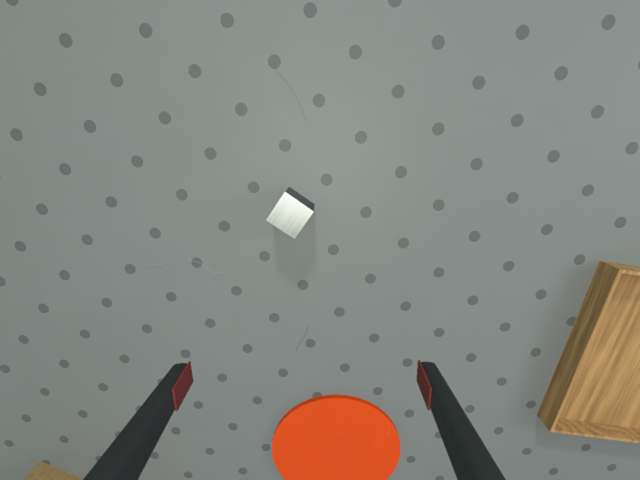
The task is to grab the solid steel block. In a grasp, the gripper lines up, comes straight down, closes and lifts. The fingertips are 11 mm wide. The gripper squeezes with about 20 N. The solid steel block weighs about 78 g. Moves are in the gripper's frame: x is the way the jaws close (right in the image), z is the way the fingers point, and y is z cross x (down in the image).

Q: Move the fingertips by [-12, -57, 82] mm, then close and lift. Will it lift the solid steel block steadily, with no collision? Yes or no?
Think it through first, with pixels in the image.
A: Open fingertips: [210, 209] and [368, 207]
Their height above the table: 9 mm
Way in: clear.
The fingers overlap it by 15 mm from their tips.
Width at the pads: 27 mm
Once gripped, the pads press on it head-on.
Weight: about 78 g
Center of mass: [291, 211], 1 mm horizontally from the middle of where it's gripped
The pads can hold that.
Answer: Yes

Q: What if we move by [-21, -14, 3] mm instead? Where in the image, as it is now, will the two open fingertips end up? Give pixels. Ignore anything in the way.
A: [144, 340] and [369, 338]

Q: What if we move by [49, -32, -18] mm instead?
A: [294, 328] and [572, 326]
